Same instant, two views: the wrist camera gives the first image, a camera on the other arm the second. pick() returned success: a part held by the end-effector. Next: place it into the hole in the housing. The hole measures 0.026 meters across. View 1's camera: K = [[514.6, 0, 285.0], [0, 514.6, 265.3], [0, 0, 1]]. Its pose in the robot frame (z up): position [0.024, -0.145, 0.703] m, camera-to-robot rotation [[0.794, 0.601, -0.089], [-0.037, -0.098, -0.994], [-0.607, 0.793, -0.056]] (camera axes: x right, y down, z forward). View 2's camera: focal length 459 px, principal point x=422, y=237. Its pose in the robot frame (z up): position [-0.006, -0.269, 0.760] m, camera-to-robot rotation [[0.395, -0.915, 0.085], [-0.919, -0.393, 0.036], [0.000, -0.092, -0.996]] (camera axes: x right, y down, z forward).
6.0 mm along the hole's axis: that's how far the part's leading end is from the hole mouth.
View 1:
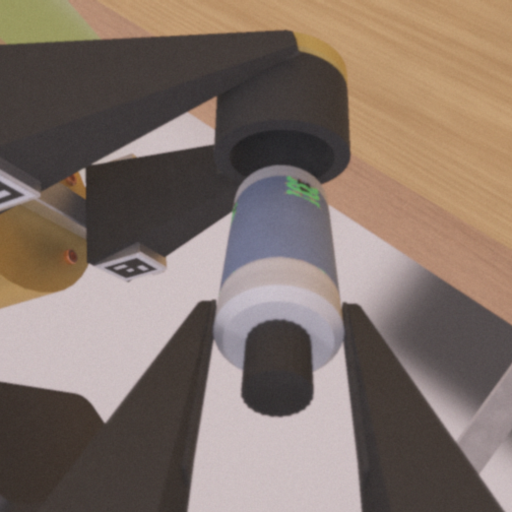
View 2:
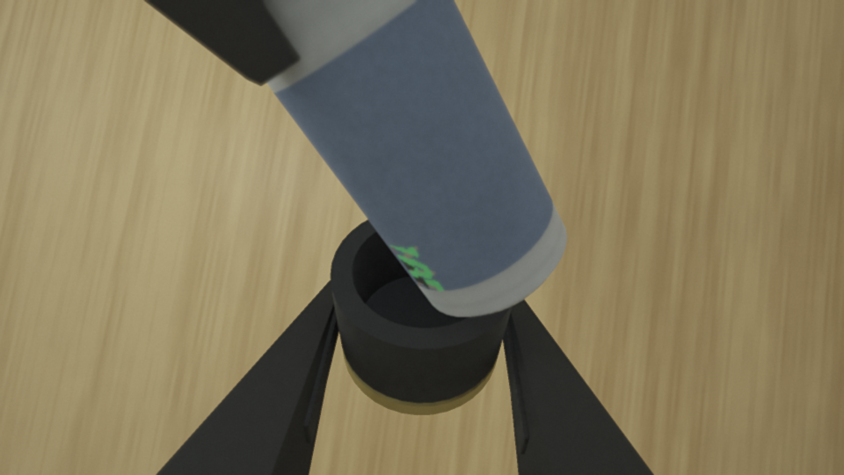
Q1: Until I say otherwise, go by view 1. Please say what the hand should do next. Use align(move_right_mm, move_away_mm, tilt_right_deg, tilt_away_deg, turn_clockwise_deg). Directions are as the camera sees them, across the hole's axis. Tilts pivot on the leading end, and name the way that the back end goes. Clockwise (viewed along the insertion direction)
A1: align(0.2, -12.9, 0, 34, 0)

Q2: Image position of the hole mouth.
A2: x=282, y=159

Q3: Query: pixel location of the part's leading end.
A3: x=281, y=204

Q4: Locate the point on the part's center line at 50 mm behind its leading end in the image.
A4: x=278, y=338

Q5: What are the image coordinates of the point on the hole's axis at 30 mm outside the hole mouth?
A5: x=281, y=275

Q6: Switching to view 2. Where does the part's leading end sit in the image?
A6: x=497, y=266

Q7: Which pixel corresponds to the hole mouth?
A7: x=424, y=267

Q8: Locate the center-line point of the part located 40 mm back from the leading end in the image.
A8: x=360, y=42

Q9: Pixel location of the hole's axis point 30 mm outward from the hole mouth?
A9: x=430, y=120

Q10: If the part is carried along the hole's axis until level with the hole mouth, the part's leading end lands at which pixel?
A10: x=492, y=289

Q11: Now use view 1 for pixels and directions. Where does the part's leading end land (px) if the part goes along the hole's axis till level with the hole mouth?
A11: x=281, y=184

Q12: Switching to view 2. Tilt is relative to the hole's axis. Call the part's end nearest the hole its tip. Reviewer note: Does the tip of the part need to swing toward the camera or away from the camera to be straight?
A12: The tip needs to swing 8° away from the camera.

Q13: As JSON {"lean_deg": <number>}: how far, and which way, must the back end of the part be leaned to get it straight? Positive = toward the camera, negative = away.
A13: {"lean_deg": 8}
